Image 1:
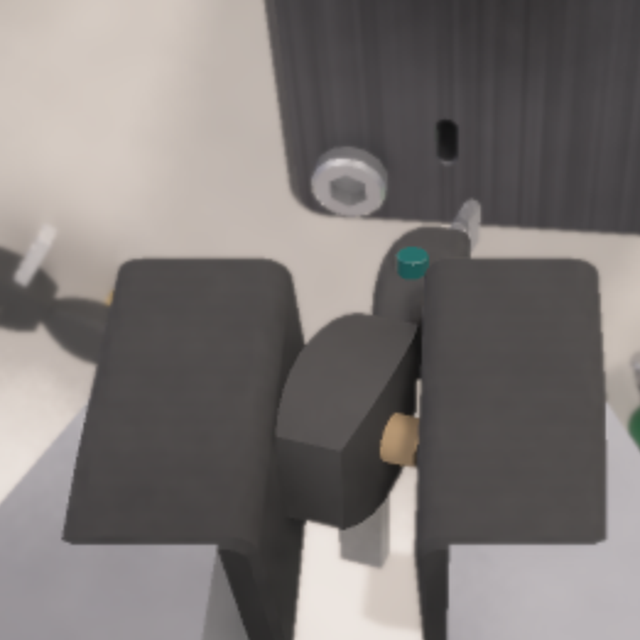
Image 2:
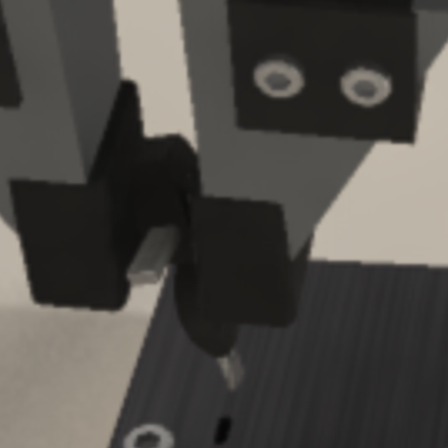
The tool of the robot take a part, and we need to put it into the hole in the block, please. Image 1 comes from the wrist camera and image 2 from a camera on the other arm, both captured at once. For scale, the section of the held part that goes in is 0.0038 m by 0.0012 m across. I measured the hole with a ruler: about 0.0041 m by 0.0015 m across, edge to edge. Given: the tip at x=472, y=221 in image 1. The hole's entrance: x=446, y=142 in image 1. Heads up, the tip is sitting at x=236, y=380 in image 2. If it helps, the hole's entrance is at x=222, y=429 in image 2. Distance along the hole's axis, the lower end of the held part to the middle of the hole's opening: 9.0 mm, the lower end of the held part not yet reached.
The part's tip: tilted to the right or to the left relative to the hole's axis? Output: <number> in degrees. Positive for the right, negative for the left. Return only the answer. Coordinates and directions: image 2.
7.8

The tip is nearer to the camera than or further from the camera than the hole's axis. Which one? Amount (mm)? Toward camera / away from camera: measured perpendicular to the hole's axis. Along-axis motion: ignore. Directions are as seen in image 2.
nearer, 1 mm

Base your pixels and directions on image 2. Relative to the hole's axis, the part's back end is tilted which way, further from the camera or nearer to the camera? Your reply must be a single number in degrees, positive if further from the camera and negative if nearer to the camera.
15.0
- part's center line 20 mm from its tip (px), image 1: x=378, y=373
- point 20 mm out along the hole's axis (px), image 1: x=418, y=325
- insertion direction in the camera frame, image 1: [0.07, -0.77, 0.63]
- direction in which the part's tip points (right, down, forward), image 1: [0.28, -0.60, 0.75]
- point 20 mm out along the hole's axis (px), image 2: x=200, y=311
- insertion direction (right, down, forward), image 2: [0.02, 0.76, 0.65]
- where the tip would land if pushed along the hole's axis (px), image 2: x=245, y=431
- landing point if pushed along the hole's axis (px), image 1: x=482, y=145

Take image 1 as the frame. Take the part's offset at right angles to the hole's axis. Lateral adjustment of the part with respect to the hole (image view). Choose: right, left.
Left

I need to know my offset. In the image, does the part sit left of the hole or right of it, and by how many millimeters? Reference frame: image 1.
Right of it, 3 mm
